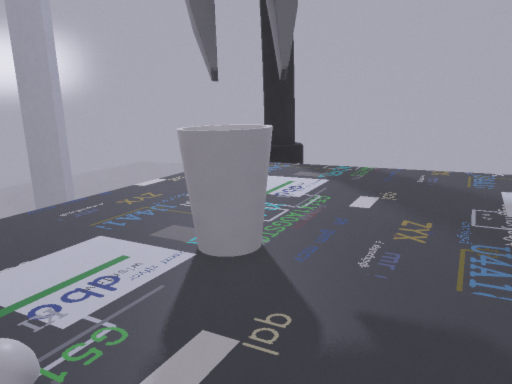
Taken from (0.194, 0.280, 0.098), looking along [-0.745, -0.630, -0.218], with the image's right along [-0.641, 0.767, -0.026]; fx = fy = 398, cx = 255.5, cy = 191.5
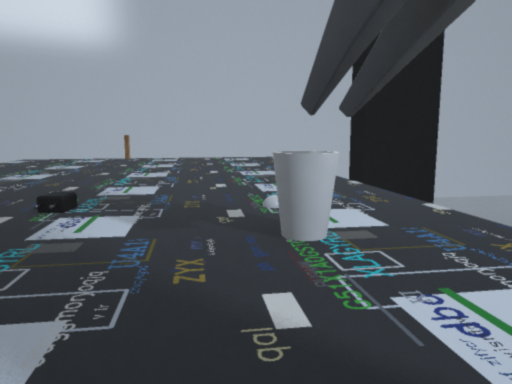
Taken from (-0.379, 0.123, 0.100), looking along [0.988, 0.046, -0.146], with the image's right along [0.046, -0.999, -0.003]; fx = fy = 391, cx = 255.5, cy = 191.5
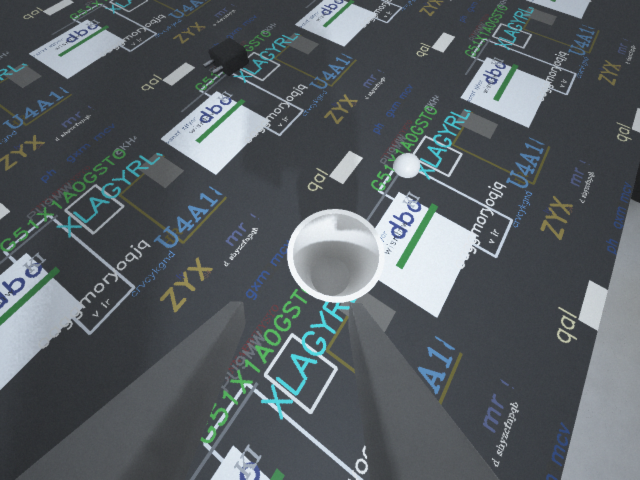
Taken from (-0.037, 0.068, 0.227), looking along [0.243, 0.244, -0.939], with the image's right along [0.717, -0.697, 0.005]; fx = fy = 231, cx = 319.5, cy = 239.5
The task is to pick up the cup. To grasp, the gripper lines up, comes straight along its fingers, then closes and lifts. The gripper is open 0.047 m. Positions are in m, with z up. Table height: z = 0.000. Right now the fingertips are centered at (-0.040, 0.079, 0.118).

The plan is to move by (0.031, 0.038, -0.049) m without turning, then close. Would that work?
Yes.
